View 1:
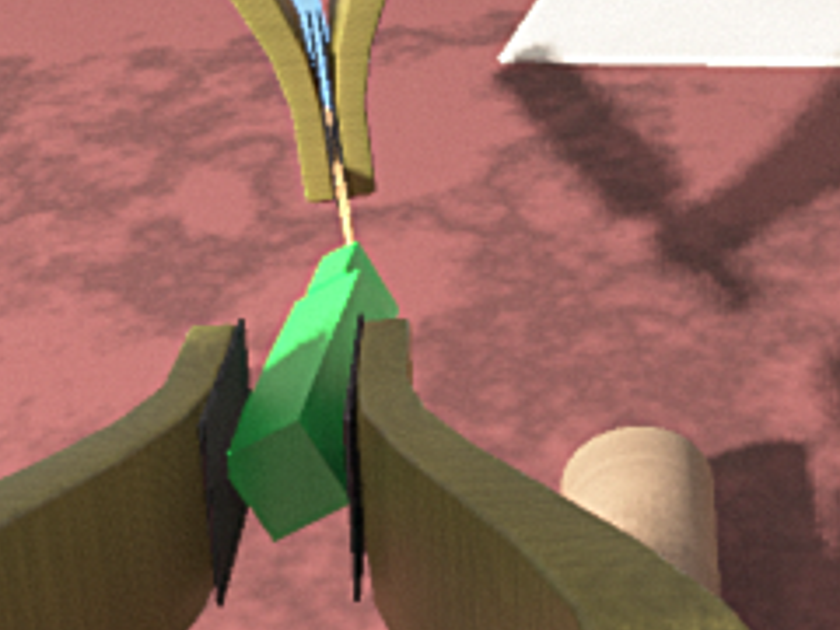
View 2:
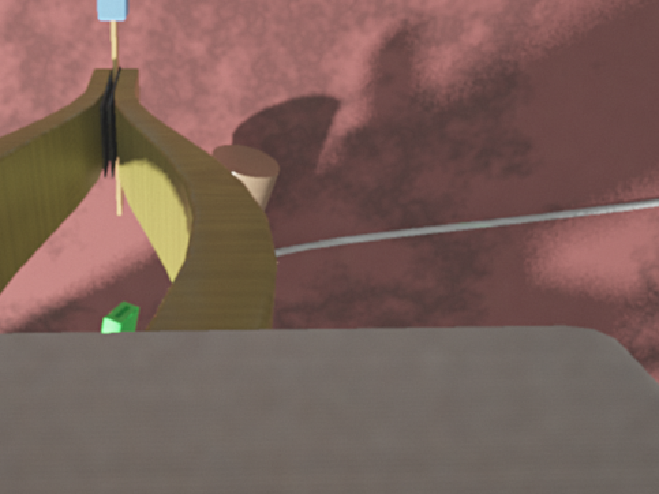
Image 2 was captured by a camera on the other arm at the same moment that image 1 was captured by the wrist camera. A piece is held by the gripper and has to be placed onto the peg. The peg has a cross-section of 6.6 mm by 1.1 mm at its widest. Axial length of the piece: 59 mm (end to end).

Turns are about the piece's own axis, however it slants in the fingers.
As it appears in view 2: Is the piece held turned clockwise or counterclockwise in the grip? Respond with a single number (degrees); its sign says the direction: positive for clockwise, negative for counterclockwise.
28
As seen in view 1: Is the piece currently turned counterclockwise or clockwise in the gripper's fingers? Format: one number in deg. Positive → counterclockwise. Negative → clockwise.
28
